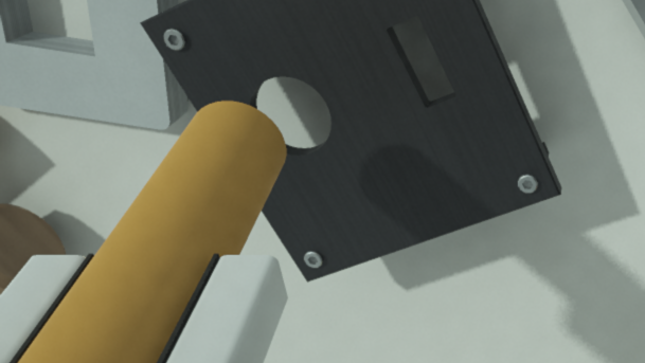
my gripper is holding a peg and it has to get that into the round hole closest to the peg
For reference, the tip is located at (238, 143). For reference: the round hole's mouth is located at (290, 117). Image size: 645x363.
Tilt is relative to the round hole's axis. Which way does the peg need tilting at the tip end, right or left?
Right

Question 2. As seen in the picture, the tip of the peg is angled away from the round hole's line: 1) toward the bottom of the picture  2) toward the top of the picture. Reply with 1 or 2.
2

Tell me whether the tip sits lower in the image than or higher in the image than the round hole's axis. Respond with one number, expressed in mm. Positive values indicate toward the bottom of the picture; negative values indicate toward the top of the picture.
-5

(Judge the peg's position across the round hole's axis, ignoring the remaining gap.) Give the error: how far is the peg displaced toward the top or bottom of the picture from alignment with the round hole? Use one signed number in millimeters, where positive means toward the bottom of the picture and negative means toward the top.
-5 mm
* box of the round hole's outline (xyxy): [249, 76, 330, 155]
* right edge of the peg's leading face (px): (285, 143)
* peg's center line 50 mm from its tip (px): (125, 334)

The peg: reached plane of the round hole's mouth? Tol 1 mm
no
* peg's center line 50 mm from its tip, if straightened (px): (83, 291)
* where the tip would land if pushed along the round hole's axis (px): (287, 96)
